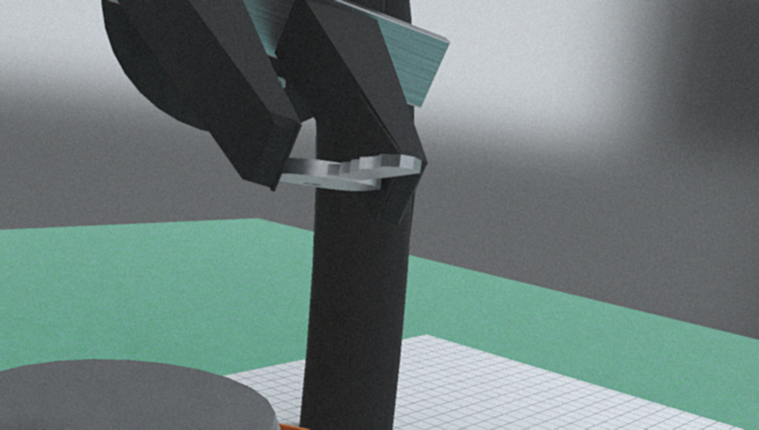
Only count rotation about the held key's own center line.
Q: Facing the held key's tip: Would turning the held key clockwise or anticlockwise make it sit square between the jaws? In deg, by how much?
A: 8° clockwise
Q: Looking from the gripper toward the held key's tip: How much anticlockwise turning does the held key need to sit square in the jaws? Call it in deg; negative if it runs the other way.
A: +8
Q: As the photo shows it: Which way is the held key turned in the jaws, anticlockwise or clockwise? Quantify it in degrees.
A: 8° anticlockwise
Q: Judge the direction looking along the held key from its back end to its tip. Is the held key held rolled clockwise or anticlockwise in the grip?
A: Clockwise
